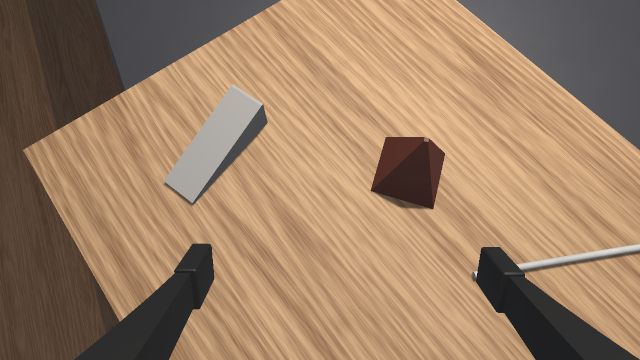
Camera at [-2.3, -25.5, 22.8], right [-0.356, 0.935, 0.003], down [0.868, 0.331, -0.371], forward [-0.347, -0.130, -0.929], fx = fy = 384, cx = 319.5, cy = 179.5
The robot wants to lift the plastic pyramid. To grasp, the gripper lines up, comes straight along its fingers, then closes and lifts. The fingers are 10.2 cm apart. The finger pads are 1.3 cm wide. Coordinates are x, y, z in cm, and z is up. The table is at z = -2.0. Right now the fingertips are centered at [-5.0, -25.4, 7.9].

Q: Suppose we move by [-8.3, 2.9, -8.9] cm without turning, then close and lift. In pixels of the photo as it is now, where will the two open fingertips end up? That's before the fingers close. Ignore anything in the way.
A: [342, 182] and [495, 184]

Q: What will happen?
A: It slips out as the fingers close.
